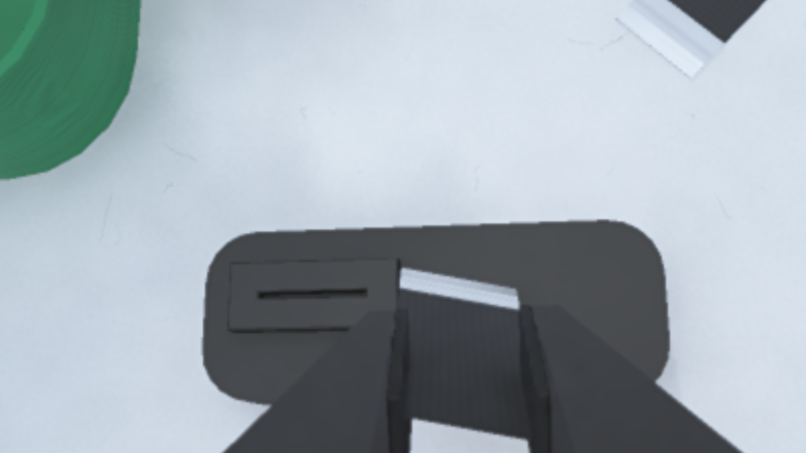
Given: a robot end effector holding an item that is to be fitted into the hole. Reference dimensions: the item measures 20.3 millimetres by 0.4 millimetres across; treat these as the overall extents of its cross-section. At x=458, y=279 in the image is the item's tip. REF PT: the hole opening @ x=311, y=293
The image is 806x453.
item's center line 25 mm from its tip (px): x=460, y=333
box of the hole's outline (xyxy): [258, 289, 366, 298]
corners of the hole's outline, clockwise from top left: x=258, y=292, x=366, y=289, x=366, y=295, x=258, y=298
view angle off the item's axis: 19 deg
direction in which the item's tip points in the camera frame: [0.06, -0.22, 0.97]
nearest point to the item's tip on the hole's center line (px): x=297, y=283
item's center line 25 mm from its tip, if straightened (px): x=442, y=250

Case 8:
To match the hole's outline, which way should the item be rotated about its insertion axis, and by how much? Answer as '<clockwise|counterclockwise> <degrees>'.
counterclockwise 13

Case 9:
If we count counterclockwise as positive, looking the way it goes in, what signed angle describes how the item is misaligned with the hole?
-13°

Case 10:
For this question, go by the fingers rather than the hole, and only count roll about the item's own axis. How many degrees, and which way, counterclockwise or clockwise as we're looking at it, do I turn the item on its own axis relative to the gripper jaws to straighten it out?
13 degrees counterclockwise

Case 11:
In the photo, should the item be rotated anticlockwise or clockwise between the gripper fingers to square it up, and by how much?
It should be rotated 13° anticlockwise between the fingers.

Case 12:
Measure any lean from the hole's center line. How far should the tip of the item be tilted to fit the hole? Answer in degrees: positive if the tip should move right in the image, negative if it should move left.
+5°

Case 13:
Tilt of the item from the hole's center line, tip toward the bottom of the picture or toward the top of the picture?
up

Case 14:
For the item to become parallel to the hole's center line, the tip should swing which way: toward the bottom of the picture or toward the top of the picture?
down
